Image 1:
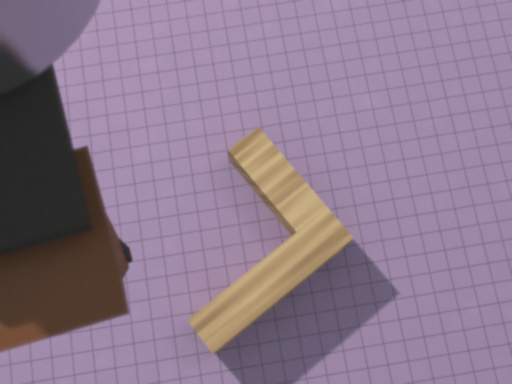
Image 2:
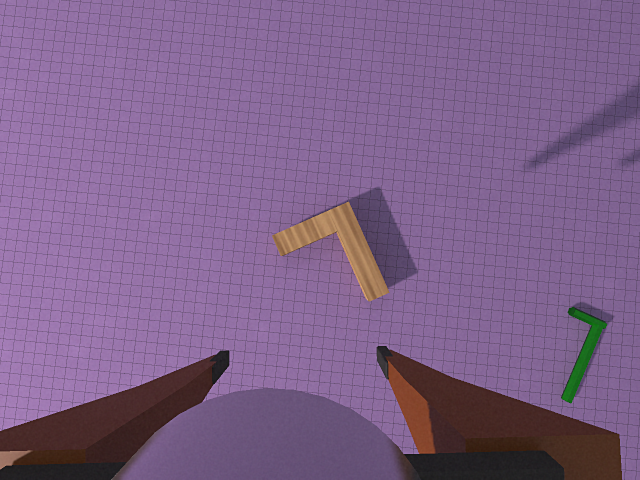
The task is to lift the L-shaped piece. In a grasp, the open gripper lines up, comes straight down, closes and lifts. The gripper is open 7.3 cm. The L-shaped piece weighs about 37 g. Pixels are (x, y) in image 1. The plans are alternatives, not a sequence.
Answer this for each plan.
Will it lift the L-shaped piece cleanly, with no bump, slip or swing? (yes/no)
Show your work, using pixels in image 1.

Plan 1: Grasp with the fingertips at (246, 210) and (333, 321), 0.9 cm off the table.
Way in: clear.
The fingers overlap it by 1.1 cm from their tips.
Width at the pads: 1.9 cm
Once gripped, the pads press on it head-on.
Weight: about 37 g
Center of mass: (273, 242), 1.4 cm horizontally from the middle of where it's gripped
The pads can hold that.
Answer: yes

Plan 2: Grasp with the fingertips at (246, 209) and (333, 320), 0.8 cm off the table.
Way in: clear.
The fingers overlap it by 1.2 cm from their tips.
Width at the pads: 2.0 cm
Once gripped, the pads press on it head-on.
Weight: about 37 g
Center of mass: (273, 242), 1.4 cm horizontally from the middle of where it's gripped
The pads can hold that.
Answer: yes

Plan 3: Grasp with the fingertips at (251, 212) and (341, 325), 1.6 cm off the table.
Way in: clear.
The fingers overlap it by 0.5 cm from their tips.
Width at the pads: 2.0 cm
Once gripped, the pads press on it head-on.
Weight: about 37 g
Center of mass: (273, 242), 1.4 cm horizontally from the middle of where it's gripped
The pads can hold that.
Answer: yes

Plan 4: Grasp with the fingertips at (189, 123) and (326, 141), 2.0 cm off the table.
Way in: clear.
The fingers overlap it by 0.1 cm from their tips.
They meet a corner or a slope.
That's too steep for friction to hold.
Answer: no

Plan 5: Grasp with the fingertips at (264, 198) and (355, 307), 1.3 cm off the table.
Way in: a finger hits the L-shaped piece at (259, 187).
Answer: no

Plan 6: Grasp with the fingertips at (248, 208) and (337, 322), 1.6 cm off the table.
Way in: clear.
The fingers overlap it by 0.4 cm from their tips.
Width at the pads: 2.0 cm
Once gripped, the pads press on it head-on.
Weight: about 37 g
Center of mass: (273, 242), 1.4 cm horizontally from the middle of where it's gripped
The pads can hold that.
Answer: yes
